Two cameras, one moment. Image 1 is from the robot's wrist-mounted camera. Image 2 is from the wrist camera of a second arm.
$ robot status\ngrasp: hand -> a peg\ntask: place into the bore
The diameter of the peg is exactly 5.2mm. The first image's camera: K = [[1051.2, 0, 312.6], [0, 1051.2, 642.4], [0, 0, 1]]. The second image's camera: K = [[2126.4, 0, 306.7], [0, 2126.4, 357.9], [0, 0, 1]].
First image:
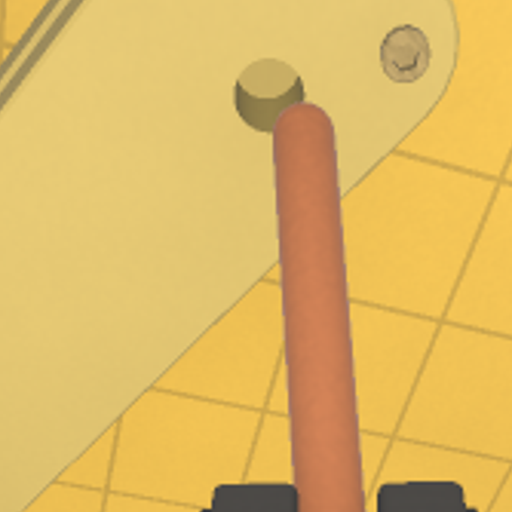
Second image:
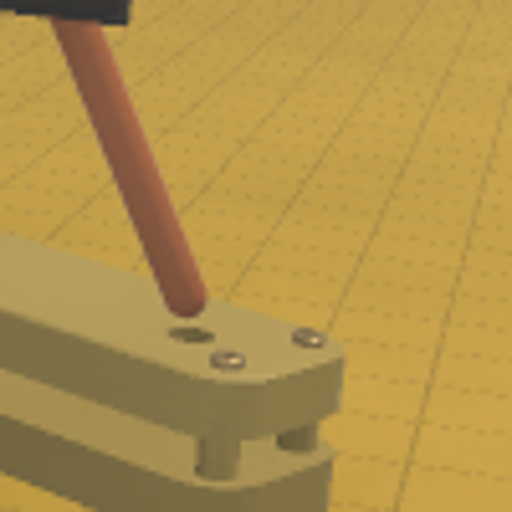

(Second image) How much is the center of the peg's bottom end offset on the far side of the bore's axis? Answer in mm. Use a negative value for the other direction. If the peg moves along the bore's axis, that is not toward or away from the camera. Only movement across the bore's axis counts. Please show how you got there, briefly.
The second image: tip at [193, 315], bore at [190, 334]
The first image: tip at [301, 111], bore at [269, 96]
Let g be the gap along the axis, d the offset away from the second image's camera, and s the offset to the right in the second image
s ≈ 0.2 mm
In the second image it looks 2.3 mm out along the axis: 0.96 g + 0.29 d = 2.3
In the first image it looks 2.6 mm across the axis (right is positive): -0.98 d + 0.19 s = 2.6
Solving: g = 3.2 mm, d = -2.6 mm
Answer: -2.6
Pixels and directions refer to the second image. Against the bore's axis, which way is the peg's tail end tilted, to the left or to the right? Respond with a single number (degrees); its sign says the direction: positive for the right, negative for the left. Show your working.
Tip at [193, 315]
30 mm back along its center line: [99, 81]
If it were straight, that would be at [216, 64]
The difference has a component of 115.6 px to the left
At about 8.83 px/mm, that's 115.6 / 8.83 = 13.1 mm
Its tail end leans asin(13.1 / 30) = 26° that way, so its tip points to the right
Answer: -26
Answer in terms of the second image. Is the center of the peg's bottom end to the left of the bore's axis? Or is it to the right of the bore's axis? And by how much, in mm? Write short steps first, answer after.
Tip at [193, 315], bore at [190, 334]
Gap along the axis ≈ 3.2 mm
Pushed straight in, it lands at [191, 341]
Its miss has a component of 1.8 px to the right
Scale that way ≈ 8.41 px/mm
Offset = 1.8 / 8.41 = 0.2 mm
Answer: Right, 0.2 mm
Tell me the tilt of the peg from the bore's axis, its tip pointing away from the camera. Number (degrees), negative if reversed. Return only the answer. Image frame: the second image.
+4
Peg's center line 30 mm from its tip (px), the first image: [325, 440]
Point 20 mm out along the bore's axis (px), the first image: [279, 205]
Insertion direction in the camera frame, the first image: [-0.06, -0.74, 0.67]
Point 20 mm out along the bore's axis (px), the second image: [205, 171]
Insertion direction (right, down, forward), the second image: [-0.10, 0.95, 0.29]
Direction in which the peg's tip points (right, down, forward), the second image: [0.34, 0.88, 0.34]
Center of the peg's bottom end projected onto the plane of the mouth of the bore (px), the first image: [299, 97]
